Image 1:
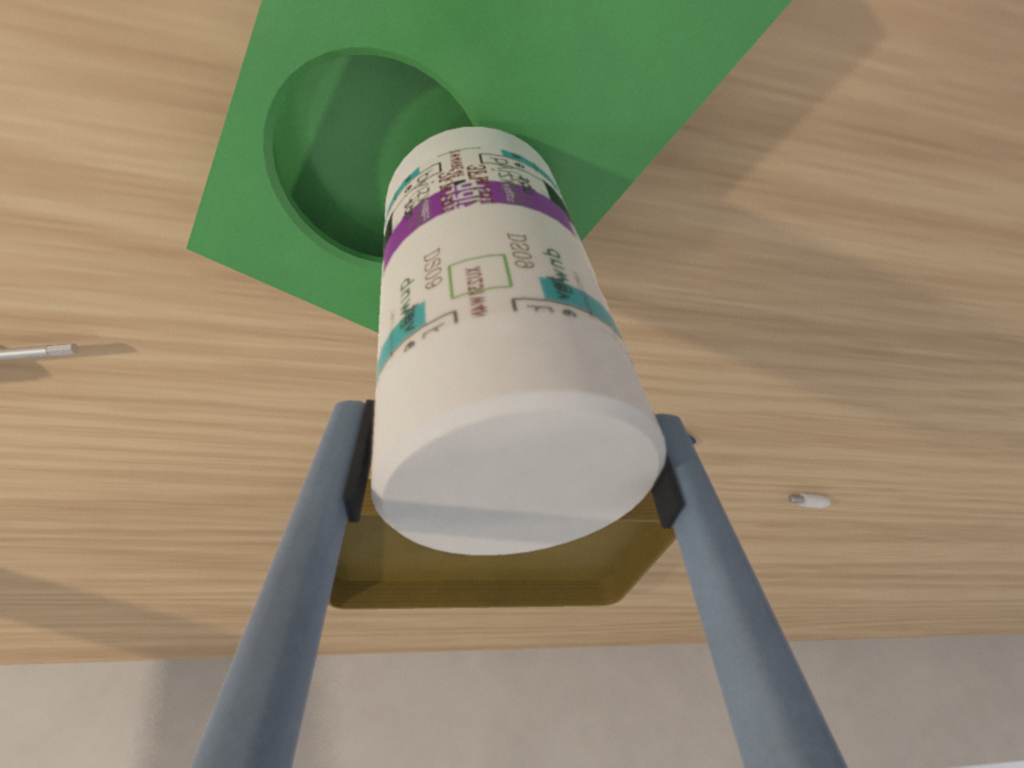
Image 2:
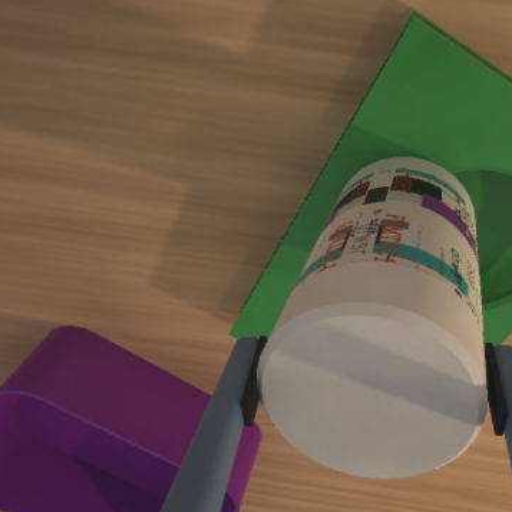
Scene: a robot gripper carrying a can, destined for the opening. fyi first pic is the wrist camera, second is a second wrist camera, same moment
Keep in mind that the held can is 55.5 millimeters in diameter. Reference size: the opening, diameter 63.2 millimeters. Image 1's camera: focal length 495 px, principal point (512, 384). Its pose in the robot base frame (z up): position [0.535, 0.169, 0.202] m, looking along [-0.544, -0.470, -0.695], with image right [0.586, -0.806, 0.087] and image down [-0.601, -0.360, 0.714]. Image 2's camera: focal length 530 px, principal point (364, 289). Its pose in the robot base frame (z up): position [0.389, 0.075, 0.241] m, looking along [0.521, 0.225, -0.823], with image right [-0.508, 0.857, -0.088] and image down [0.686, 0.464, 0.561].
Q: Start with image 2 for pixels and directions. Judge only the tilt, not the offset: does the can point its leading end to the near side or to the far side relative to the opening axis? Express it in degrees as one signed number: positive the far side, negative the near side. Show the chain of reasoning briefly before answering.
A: Leading end at (404, 223)
50 mm back along its center line: (390, 288)
If it were straight, that would be at (400, 294)
The difference has a component of 6.2 px to the near side
At about 2.59 px/mm, that's 6.2 / 2.59 = 2.4 mm
Its tail end leans asin(2.4 / 50) = 3° that way, so its leading end points to the far side
So: 3

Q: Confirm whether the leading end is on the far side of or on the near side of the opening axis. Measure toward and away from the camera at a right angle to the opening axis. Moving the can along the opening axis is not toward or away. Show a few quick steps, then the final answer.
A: Image 2: leading end at (404, 223), opening at (472, 245)
Image 1: leading end at (473, 214), opening at (382, 177)
Let g be the gap along the axis, d the offset away from image 2's camera, and s the offset to the right in image 2
s ≈ -26.8 mm
In image 2 it looks -13.2 mm out along the axis: 0.5 g + 0.86 d + 0.11 s = -13.2
In image 1 it looks 1.7 mm out along the axis: 0.41 g - 0.83 d + 0.38 s = 1.7
Solving: g = 2.2 mm, d = -13.2 mm
So: near side

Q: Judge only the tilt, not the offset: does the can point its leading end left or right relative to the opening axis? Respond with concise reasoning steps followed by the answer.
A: Leading end at (404, 223)
50 mm back along its center line: (390, 288)
If it were straight, that would be at (400, 294)
The difference has a component of 8.4 px left
At about 3.12 px/mm, that's 8.4 / 3.12 = 2.7 mm
Its tail end leans asin(2.7 / 50) = 3° that way, so its leading end points right
So: right

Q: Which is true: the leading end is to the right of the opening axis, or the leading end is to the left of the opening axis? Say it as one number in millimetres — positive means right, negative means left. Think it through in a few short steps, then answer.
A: Leading end at (404, 223), opening at (472, 245)
Gap along the axis ≈ 2.0 mm
Pushed straight in, it lands at (404, 221)
Its miss has a component of 66.9 px left
Scale that way ≈ 2.5 px/mm
Offset = 66.9 / 2.5 = 26.8 mm
So: -26.8
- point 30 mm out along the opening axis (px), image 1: (371, 225)
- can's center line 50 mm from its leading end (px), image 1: (491, 314)
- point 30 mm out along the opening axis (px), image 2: (479, 285)
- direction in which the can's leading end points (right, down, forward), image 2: [0.15, -0.52, 0.84]
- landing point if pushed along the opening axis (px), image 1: (473, 211)

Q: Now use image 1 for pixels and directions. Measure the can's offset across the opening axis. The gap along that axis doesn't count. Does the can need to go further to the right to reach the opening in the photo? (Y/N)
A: N

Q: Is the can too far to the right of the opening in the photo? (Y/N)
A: Y

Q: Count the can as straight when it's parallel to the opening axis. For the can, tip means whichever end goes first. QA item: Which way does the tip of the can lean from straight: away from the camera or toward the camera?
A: The tip leans 2° toward the camera.

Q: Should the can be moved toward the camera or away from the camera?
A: toward the camera

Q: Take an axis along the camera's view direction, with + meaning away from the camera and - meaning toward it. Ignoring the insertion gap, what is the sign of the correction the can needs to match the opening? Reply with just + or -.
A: -
